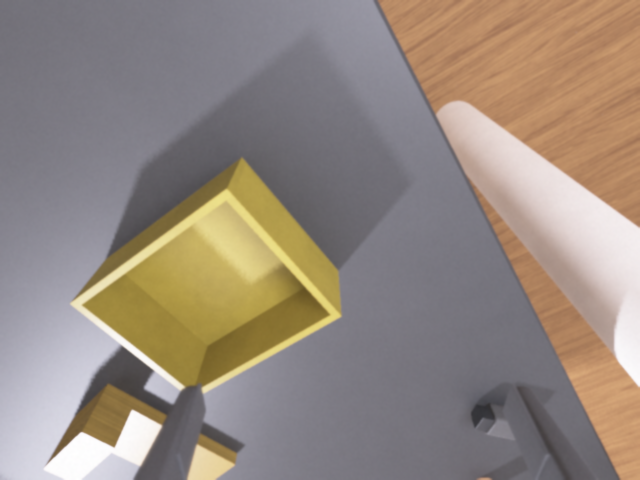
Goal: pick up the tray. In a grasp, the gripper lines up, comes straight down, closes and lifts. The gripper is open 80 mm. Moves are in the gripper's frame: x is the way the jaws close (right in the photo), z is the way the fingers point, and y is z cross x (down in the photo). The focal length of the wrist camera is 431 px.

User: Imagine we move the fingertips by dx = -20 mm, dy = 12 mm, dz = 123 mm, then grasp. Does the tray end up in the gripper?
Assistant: Yes.

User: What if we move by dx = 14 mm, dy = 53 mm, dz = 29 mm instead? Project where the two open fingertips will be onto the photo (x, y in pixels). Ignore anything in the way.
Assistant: [274, 430] and [482, 430]
